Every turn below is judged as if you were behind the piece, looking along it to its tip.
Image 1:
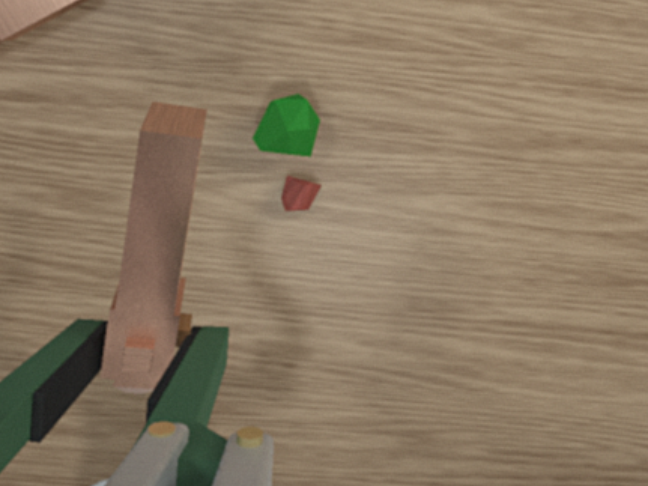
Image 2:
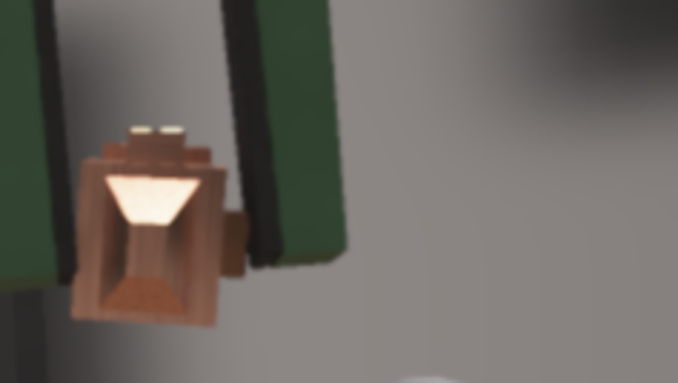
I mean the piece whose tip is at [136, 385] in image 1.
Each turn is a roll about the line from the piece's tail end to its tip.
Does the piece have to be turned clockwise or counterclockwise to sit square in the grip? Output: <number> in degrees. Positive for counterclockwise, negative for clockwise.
-8

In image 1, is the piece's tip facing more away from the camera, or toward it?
Away
